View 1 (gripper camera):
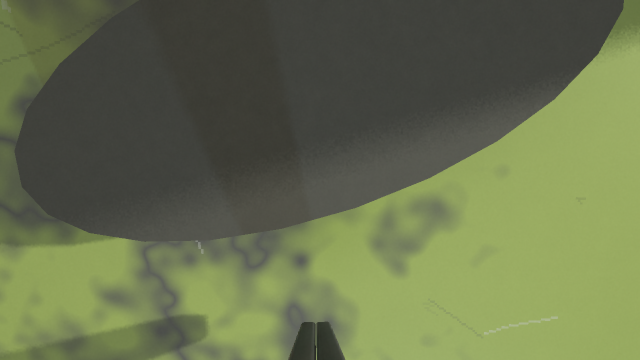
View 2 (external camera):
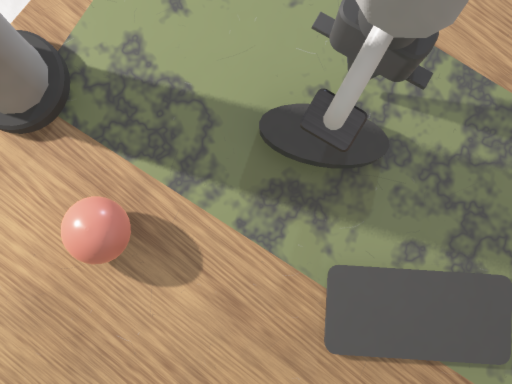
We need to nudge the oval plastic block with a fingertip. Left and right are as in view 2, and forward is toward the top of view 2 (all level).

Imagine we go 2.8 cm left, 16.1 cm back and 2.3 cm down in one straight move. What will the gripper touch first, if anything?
The oval plastic block
